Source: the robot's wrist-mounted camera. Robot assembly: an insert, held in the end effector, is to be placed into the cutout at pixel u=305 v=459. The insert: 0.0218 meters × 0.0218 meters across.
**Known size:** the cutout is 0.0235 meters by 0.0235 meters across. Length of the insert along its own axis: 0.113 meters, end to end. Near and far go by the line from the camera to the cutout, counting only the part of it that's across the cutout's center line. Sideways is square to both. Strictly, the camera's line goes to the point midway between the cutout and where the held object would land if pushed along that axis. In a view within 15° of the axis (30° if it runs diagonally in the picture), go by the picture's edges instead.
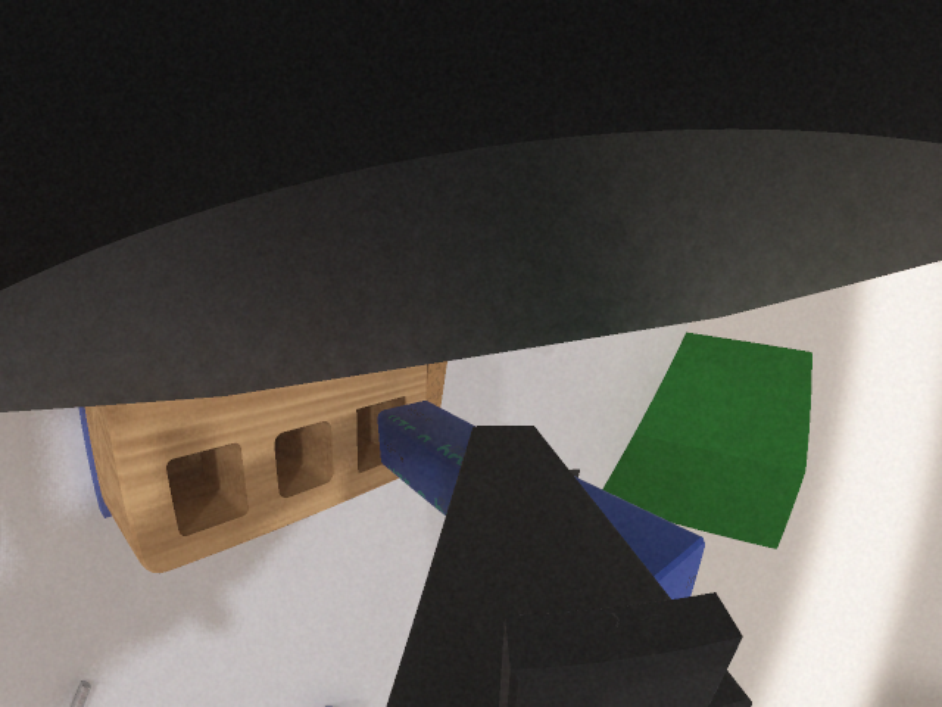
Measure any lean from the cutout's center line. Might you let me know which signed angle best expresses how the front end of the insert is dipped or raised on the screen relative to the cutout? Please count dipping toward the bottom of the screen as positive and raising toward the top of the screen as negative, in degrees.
-9.8°
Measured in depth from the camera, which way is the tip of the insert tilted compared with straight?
Away from the camera
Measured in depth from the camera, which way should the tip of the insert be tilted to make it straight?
Toward the camera
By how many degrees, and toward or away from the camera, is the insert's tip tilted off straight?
14.9 degrees, away from the camera.
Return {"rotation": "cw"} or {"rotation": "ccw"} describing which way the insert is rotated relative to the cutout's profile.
{"rotation": "ccw"}
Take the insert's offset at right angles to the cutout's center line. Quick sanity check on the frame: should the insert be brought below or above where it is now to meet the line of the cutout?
Below
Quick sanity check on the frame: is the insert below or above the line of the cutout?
Above
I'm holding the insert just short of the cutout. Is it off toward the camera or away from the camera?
It's off away from the camera.
